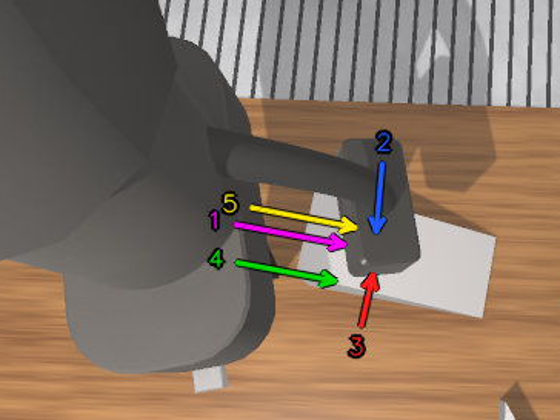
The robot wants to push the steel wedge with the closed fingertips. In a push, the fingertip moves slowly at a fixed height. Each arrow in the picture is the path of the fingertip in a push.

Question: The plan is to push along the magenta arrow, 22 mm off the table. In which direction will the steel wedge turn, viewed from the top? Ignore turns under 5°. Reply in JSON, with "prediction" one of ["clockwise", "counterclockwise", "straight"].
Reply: {"prediction": "straight"}
